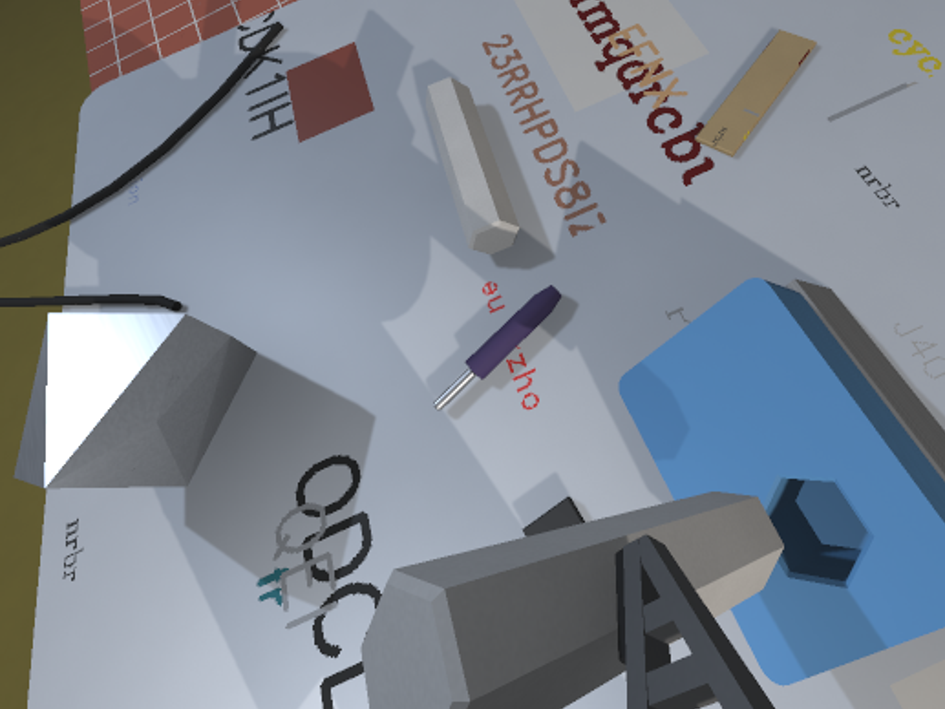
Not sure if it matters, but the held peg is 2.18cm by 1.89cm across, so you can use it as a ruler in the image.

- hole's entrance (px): (811,528)
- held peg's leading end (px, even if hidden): (739,536)
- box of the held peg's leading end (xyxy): [704, 496, 778, 579]
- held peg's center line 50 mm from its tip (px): (601,592)
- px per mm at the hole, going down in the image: 4.6
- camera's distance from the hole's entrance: 15.0 cm
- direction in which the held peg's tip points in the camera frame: [0.65, 0.17, 0.74]
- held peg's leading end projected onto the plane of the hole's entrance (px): (758,525)
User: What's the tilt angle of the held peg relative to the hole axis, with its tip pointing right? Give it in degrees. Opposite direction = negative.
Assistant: 3.3
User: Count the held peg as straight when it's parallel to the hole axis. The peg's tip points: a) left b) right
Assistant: b
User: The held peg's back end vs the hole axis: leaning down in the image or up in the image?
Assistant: up
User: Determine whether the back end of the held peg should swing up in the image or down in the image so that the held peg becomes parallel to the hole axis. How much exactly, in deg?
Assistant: down, 2.5°
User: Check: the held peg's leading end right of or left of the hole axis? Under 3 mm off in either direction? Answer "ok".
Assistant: left
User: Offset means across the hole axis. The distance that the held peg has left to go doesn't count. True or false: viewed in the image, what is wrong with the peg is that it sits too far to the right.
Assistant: False
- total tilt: 4.1°
